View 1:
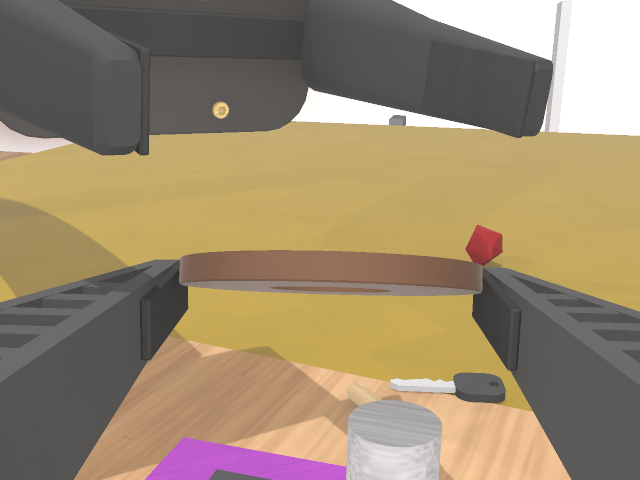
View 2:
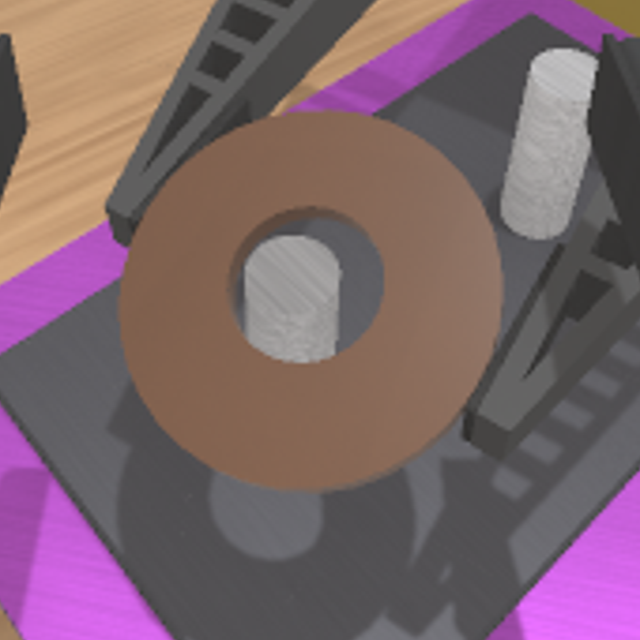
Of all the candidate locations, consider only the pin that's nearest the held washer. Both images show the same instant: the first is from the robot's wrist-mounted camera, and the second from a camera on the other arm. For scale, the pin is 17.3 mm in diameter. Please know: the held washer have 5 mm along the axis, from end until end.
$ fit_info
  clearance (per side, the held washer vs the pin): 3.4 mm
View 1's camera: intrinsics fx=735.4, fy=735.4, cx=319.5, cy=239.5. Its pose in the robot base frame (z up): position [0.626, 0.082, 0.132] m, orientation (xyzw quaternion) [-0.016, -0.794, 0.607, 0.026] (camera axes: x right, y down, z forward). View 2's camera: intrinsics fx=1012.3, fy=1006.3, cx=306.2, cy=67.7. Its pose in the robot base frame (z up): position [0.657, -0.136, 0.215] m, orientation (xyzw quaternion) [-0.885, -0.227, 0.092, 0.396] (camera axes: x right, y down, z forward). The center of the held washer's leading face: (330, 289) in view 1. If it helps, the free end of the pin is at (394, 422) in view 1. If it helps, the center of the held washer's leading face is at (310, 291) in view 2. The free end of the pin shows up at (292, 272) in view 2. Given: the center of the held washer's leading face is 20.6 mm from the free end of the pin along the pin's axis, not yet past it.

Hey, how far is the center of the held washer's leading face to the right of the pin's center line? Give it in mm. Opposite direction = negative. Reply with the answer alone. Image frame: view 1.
-13.2
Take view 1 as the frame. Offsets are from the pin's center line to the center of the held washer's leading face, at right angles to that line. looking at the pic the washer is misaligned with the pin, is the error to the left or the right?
to the left
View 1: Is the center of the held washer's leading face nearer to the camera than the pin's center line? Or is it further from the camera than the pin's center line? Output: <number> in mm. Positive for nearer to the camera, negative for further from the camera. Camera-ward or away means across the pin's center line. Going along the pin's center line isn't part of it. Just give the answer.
-13.5
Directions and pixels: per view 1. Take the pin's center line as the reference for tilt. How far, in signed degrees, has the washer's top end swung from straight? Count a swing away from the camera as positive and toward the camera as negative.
+21°
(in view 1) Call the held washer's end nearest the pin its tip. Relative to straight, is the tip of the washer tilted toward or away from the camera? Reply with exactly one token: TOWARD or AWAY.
TOWARD
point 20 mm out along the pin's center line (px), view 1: (400, 320)
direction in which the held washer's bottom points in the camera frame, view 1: [-0.03, 0.99, -0.11]
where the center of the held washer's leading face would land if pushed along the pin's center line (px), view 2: (308, 363)
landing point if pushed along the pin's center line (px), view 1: (327, 385)
